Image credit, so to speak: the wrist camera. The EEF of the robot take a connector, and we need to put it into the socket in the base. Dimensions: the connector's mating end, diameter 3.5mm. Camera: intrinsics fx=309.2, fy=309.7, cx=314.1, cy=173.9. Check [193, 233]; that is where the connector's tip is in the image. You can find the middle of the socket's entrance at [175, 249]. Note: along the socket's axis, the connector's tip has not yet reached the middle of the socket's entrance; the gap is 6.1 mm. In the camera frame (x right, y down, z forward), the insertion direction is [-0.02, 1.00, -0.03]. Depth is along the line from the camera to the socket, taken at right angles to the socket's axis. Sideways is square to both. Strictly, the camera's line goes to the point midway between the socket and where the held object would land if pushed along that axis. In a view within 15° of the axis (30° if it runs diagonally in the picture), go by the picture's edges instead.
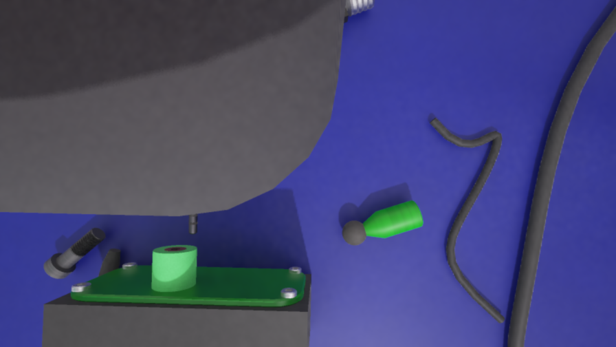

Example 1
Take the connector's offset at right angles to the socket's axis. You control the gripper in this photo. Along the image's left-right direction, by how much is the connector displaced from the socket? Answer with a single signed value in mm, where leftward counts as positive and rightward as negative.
-6.7 mm
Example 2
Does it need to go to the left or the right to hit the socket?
left
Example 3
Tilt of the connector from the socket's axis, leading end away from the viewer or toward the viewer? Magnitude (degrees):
Can't tell exactly from this view: somewhere between 16.0 degrees toward and 13.0 degrees away. A closer look or another angle would help.
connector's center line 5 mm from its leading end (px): [193, 222]
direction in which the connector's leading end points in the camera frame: [-0.03, 1.00, 0.04]
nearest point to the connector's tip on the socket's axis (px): [176, 234]
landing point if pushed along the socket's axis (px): [192, 247]
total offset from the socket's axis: 6.9 mm
